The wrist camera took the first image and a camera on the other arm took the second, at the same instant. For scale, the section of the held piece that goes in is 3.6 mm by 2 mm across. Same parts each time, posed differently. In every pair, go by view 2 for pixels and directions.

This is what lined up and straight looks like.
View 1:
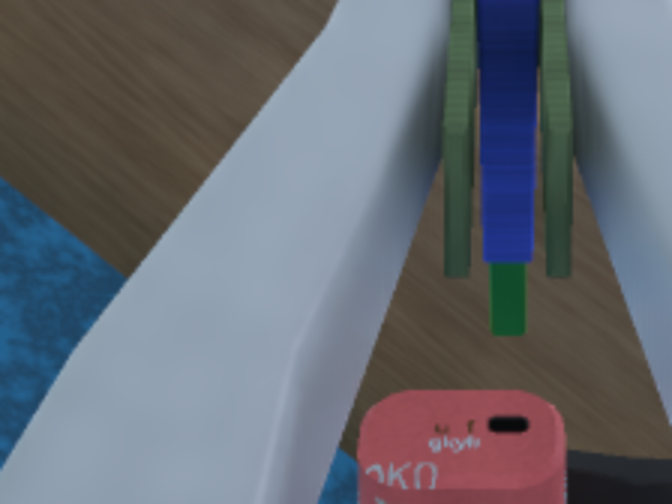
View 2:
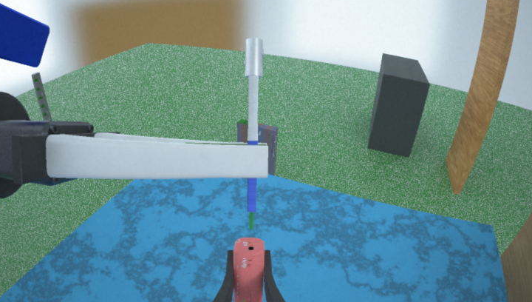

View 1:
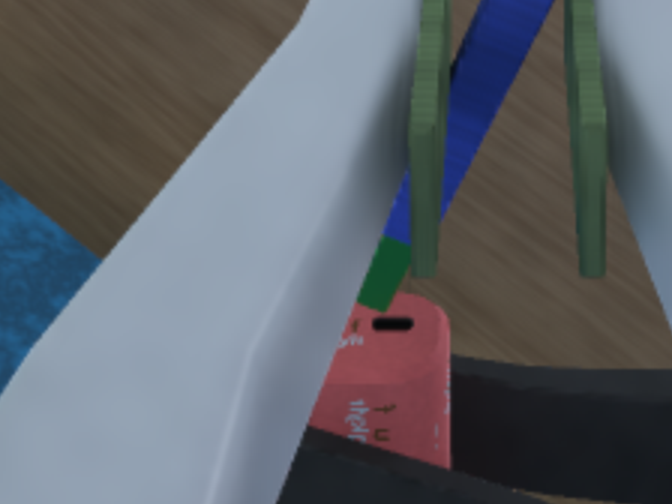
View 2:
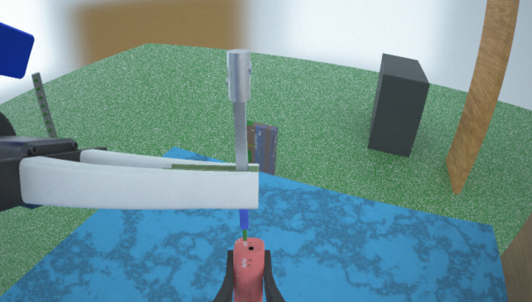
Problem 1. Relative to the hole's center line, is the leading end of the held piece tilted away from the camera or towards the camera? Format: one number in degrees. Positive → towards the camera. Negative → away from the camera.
-24

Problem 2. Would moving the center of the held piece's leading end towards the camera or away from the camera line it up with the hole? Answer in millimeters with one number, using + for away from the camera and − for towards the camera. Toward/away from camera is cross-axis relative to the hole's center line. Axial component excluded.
-2.0

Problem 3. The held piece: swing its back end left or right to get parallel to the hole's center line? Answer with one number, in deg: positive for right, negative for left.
2
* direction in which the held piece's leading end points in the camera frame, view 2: [0.02, 0.92, 0.40]
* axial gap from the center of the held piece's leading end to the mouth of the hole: 4.3 mm

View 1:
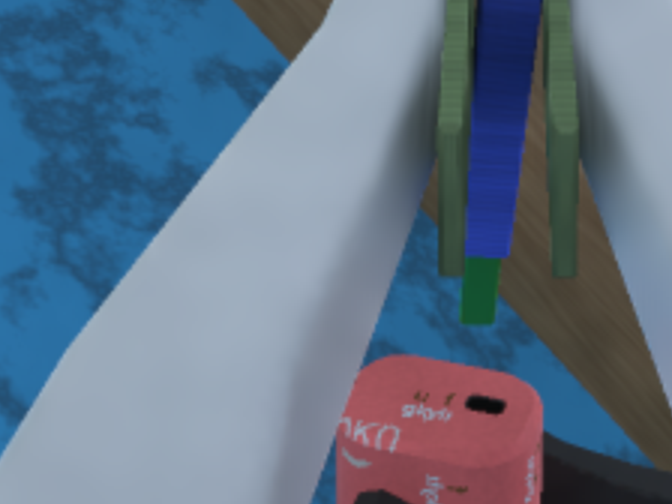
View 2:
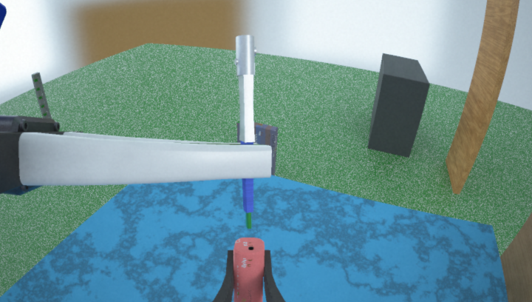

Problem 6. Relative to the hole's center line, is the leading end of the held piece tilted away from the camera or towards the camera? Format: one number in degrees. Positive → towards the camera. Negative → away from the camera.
-5

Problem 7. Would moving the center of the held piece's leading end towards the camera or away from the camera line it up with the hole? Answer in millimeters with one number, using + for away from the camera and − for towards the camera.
-0.7

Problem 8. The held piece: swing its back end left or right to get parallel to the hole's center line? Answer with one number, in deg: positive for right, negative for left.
2
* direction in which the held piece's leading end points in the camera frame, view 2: [0.02, 1.00, 0.08]
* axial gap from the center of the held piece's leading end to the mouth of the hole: 10.7 mm
